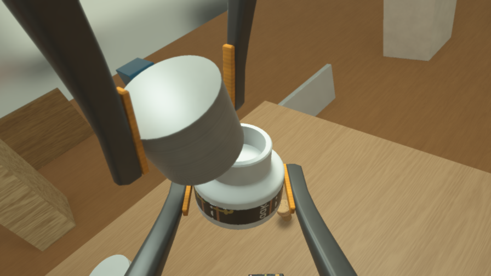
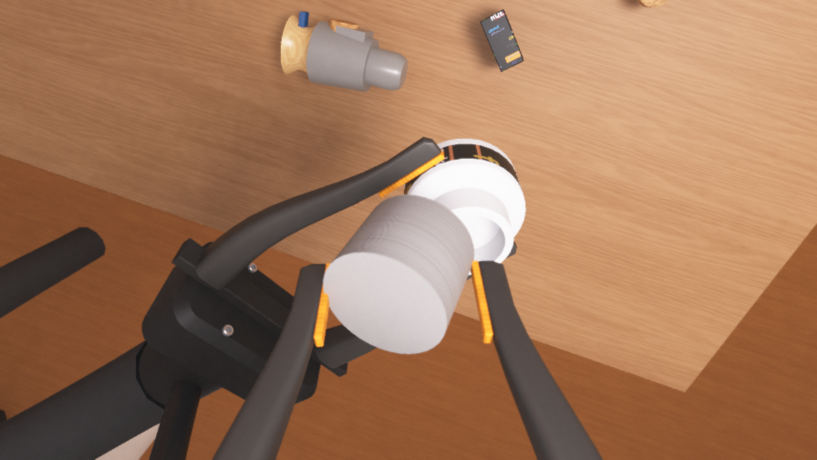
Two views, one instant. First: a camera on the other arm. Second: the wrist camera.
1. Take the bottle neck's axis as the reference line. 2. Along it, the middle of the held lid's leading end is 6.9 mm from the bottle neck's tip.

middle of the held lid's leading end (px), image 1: (200, 144)
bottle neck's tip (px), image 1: (237, 142)
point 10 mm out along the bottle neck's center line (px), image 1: (237, 124)
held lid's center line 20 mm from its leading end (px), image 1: (179, 112)
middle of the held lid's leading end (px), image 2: (419, 243)
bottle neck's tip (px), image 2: (468, 244)
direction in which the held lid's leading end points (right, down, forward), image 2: [0.36, -0.55, 0.75]
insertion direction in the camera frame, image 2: [0.02, -0.63, 0.78]
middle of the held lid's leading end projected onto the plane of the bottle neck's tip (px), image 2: (419, 229)
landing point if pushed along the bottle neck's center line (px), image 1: (202, 157)
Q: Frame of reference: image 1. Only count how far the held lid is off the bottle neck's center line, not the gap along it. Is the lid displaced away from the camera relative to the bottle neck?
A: No
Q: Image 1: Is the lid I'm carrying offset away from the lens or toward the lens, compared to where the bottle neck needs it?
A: It's offset toward the lens.
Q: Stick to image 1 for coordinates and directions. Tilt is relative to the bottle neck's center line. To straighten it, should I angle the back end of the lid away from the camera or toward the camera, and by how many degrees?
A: Away from the camera, 14 degrees
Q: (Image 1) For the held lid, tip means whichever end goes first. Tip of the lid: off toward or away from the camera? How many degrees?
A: Away, 14°
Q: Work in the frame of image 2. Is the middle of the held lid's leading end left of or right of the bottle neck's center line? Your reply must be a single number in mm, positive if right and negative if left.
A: -16
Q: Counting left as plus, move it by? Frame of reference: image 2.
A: -16 mm
